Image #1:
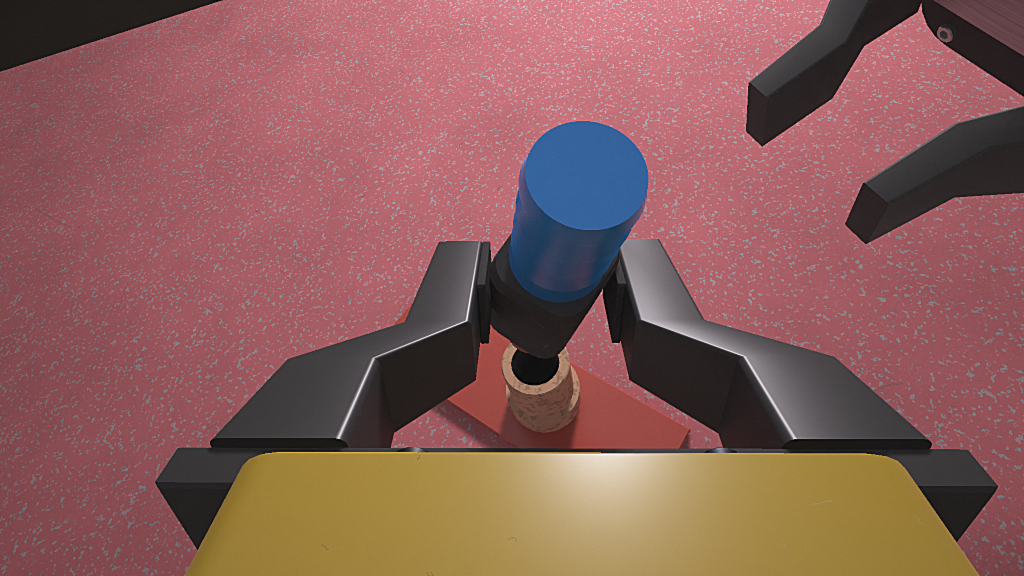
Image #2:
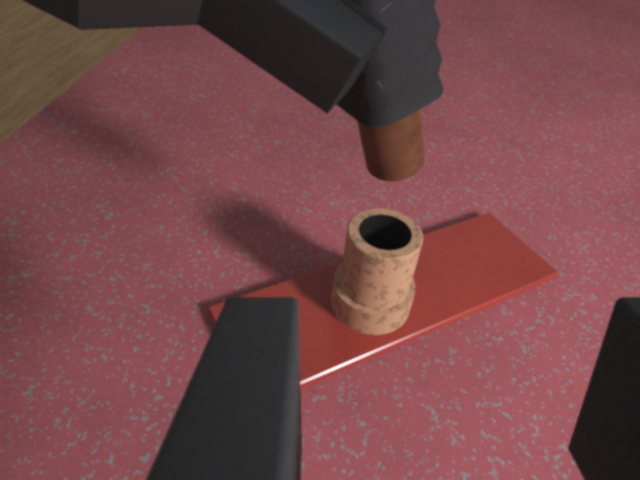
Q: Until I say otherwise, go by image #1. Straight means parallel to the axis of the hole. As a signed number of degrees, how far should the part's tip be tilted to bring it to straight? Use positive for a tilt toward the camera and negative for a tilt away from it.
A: +15°

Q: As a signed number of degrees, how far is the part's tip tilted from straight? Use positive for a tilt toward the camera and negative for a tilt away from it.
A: -15°

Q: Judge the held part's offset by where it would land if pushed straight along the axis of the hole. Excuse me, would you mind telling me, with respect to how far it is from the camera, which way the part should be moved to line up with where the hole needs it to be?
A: Farther from the camera

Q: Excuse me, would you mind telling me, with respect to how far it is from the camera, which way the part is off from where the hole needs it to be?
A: Too near the camera

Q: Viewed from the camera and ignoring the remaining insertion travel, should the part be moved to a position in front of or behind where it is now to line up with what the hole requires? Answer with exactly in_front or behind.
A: behind

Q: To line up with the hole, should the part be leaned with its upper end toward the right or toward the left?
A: Its upper end should be leaned toward the left.

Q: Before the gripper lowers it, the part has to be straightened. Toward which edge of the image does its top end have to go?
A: Left

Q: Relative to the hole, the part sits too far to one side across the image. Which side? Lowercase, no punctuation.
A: right
